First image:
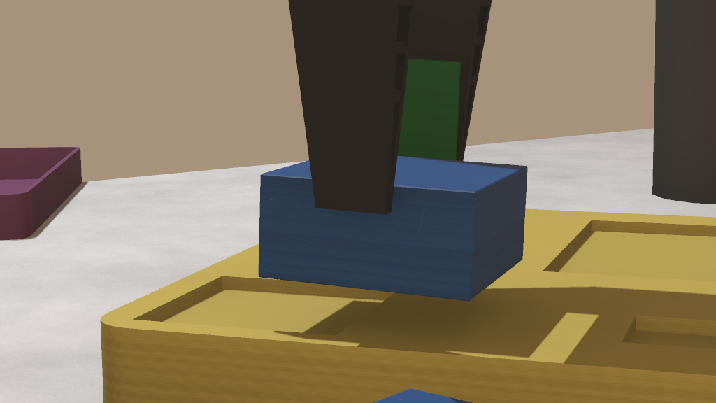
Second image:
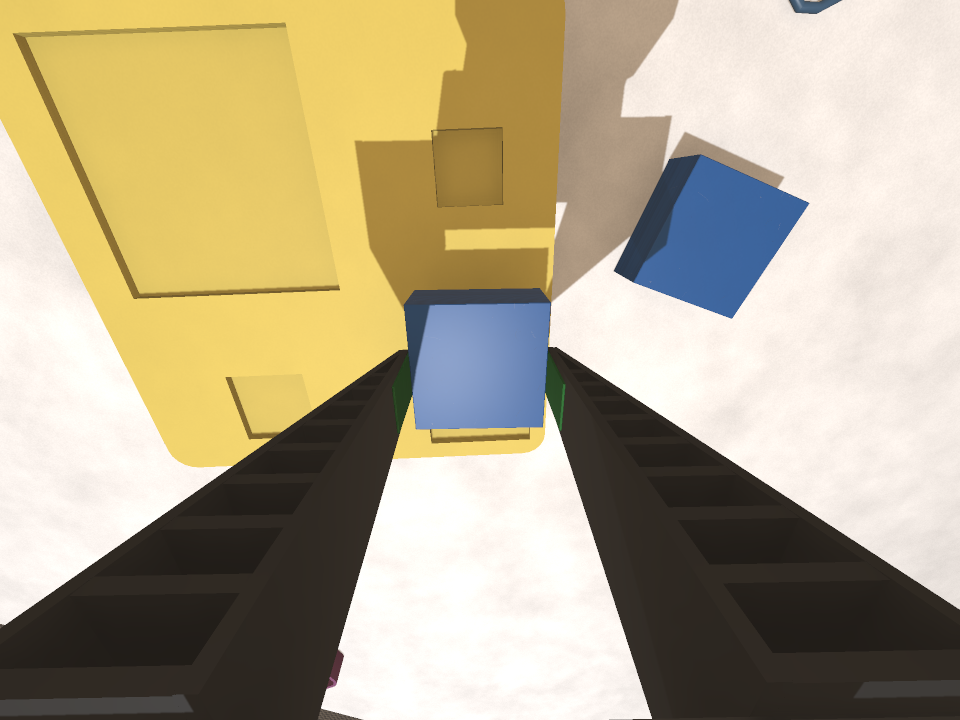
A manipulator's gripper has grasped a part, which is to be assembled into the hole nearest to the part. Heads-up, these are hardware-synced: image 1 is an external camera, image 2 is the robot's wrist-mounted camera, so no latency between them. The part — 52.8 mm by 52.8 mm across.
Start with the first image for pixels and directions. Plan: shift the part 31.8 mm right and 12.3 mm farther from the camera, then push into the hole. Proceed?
No. That move goes the wrong way. Swing the part's rear end 2 degrees left, pivoting on its leading end. Move the part 31.8 mm left and 12.3 mm farther from the camera. Then push it straight in.

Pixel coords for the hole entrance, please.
(273, 302)

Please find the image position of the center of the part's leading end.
(396, 268)

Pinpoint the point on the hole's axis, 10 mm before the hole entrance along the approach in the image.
(272, 265)

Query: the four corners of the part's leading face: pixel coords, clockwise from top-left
(258, 277), (336, 241), (522, 260), (470, 301)

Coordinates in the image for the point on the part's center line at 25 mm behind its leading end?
(400, 170)

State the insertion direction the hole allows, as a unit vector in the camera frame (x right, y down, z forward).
[0.01, 0.99, 0.15]

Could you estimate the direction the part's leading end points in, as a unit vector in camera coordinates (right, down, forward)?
[-0.03, 0.99, 0.16]

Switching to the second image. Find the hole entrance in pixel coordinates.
(478, 399)

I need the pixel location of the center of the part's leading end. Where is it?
(478, 347)

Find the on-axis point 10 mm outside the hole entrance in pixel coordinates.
(479, 409)

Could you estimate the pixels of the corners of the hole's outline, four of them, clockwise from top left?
(421, 353), (532, 349), (529, 439), (431, 443)

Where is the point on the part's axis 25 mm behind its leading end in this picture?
(478, 370)

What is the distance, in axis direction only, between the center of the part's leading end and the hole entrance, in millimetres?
11.3 mm

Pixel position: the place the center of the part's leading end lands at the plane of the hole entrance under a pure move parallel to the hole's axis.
(477, 338)

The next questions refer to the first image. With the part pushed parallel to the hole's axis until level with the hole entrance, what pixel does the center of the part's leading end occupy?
(396, 312)

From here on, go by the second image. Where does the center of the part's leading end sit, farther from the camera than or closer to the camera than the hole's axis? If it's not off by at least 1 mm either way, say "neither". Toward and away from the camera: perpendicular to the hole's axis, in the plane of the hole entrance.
Closer

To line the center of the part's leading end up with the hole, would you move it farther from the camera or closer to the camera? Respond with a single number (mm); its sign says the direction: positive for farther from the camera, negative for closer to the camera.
34.1
